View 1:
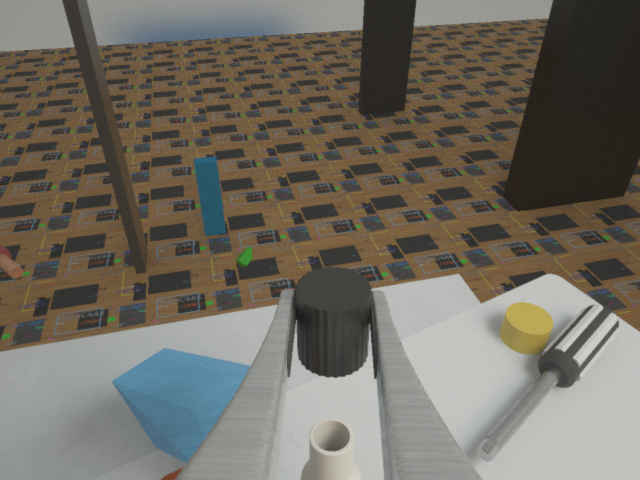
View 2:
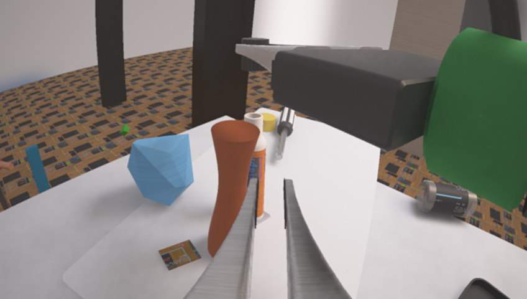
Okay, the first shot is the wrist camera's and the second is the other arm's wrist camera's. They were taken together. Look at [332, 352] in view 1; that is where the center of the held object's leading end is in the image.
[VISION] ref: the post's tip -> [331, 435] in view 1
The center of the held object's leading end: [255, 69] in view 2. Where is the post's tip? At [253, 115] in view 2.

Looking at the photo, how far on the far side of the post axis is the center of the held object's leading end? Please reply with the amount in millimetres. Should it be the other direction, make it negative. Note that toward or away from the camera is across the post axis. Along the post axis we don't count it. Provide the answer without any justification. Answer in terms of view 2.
-0.5
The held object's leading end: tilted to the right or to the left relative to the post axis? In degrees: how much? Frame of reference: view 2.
0 deg
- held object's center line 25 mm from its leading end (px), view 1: [333, 288]
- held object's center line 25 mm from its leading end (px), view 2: [255, 39]
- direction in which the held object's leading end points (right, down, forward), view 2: [-0.03, 0.90, 0.43]
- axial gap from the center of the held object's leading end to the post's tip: 41.5 mm
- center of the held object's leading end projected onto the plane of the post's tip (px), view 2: [253, 115]
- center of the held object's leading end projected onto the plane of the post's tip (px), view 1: [331, 436]
